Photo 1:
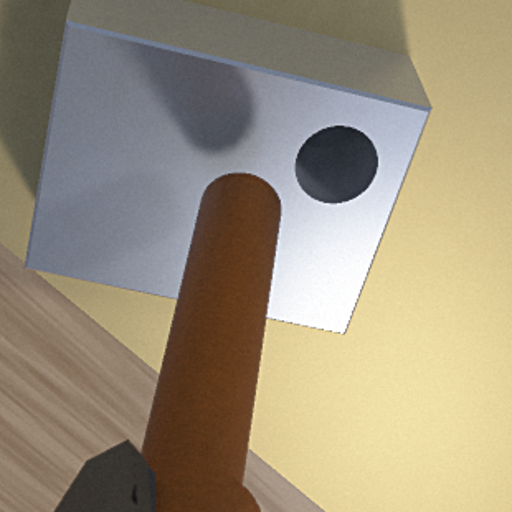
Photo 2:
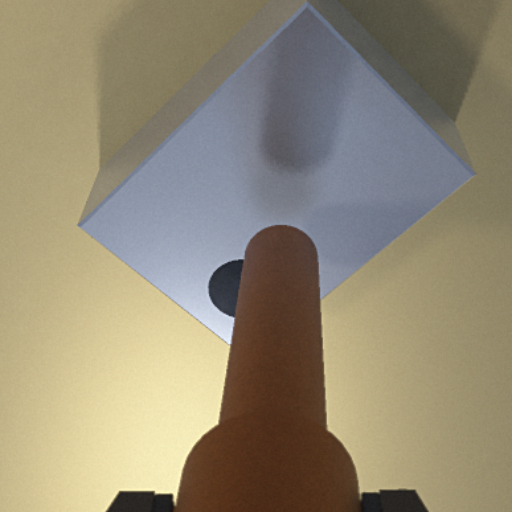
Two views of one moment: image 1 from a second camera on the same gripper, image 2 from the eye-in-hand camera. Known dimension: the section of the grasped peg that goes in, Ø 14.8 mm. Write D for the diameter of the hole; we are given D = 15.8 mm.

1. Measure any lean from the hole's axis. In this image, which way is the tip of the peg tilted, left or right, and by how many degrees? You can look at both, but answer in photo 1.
Right, 9 degrees

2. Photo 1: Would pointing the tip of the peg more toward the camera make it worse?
Yes

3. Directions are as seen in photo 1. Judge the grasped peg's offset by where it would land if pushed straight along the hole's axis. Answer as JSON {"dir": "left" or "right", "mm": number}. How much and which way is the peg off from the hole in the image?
{"dir": "left", "mm": 18.6}

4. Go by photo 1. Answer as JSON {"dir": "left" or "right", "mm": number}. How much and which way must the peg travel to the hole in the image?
{"dir": "right", "mm": 18.6}
